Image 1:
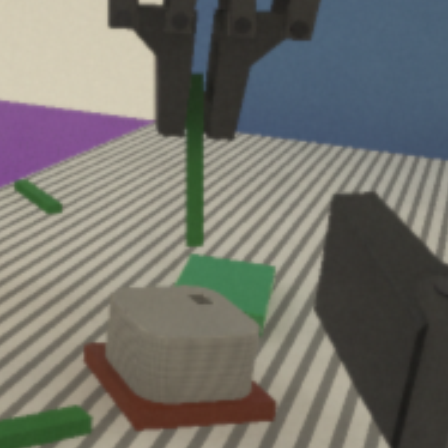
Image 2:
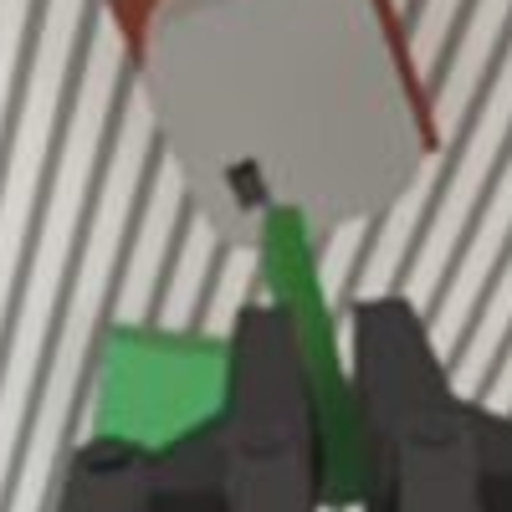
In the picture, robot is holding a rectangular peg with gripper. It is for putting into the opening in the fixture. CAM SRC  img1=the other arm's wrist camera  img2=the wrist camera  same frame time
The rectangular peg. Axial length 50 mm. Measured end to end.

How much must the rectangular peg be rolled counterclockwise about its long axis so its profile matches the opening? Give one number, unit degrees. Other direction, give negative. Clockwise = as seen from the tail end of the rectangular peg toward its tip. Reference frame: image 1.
27
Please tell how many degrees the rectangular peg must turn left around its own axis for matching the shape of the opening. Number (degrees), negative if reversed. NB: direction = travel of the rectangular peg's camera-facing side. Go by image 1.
-27
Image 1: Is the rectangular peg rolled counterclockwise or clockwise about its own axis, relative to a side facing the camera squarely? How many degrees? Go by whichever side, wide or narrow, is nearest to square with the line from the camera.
Hard to tell from this view: probably between 14° clockwise and 28° counterclockwise. A closer look or another angle would help.
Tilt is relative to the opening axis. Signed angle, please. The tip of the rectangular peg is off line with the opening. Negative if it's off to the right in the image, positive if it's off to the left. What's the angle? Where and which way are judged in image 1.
-7°
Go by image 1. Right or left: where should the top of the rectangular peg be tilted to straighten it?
right
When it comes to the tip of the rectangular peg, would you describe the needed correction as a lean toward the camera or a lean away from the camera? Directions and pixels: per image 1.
Away
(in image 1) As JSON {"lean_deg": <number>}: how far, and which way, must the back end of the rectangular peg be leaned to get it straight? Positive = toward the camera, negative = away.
{"lean_deg": 9}
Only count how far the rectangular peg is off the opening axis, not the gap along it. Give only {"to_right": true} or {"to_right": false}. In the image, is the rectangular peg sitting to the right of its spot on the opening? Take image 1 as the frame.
{"to_right": false}
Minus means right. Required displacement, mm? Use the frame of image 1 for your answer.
-3.9 mm
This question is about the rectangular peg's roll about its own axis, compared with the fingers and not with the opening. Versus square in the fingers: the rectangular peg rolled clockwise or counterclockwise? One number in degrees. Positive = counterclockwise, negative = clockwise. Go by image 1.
-9
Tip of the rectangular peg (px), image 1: (194, 245)
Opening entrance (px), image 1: (200, 298)
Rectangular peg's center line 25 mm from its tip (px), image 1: (194, 161)
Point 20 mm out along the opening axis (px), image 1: (208, 236)
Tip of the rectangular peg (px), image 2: (278, 226)
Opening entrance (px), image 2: (248, 185)
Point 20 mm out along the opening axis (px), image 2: (251, 244)
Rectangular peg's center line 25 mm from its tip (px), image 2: (307, 340)
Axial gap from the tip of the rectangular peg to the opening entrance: 17.2 mm
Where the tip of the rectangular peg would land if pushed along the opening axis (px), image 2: (273, 177)
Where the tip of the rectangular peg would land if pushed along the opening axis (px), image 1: (187, 299)
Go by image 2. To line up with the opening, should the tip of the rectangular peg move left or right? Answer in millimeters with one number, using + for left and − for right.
4.1
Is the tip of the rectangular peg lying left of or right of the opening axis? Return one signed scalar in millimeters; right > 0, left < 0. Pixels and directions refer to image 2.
4.1
